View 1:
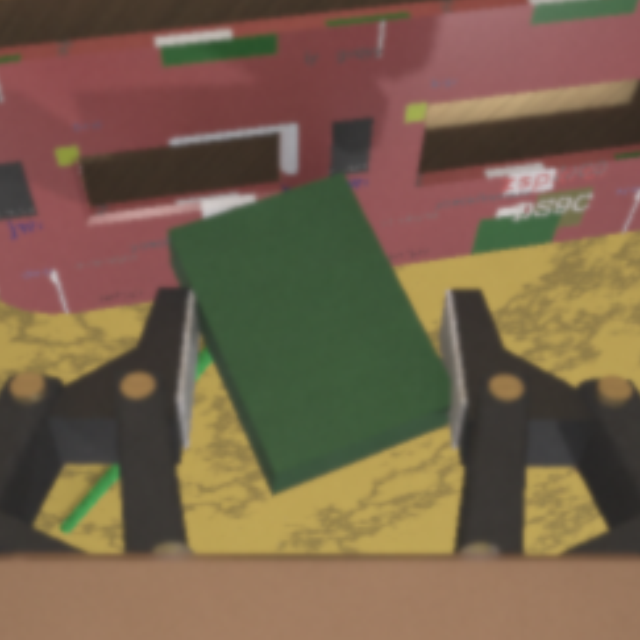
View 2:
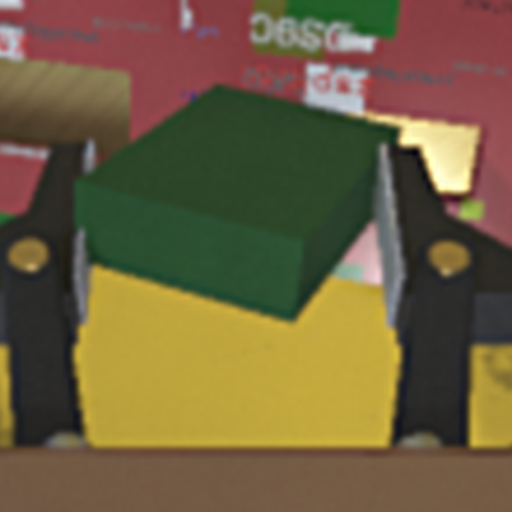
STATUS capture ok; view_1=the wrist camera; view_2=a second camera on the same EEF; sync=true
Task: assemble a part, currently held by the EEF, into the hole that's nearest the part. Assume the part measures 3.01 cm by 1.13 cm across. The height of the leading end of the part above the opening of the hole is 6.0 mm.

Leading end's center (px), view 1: (255, 219)
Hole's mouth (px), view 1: (185, 179)
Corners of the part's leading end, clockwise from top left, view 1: (167, 229), (343, 171), (335, 210), (170, 266)
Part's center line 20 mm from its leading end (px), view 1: (305, 322)
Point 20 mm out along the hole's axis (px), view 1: (204, 275)
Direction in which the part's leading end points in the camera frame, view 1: [-0.41, -0.87, 0.29]
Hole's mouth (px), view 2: (371, 154)
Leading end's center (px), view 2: (303, 138)
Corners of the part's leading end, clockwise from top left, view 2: (216, 82), (404, 125), (392, 195), (210, 150)
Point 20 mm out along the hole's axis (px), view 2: (357, 228)
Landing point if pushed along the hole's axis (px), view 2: (308, 118)
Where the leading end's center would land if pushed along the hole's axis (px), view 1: (249, 192)

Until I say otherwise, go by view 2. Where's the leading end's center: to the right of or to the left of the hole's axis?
Left

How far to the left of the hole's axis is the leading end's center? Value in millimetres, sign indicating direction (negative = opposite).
11

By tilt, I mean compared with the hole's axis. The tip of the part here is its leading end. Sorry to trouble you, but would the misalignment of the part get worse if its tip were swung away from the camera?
Yes

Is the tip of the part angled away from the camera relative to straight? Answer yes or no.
yes

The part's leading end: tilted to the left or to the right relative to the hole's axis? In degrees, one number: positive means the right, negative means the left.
13.5

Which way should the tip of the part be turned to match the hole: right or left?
Left

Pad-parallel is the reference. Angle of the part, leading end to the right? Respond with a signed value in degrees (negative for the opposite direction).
23.8

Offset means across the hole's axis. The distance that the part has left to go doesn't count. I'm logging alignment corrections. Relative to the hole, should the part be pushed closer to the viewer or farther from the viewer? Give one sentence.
It should be pushed farther from the viewer.

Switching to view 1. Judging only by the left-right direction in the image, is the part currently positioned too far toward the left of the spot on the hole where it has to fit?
No
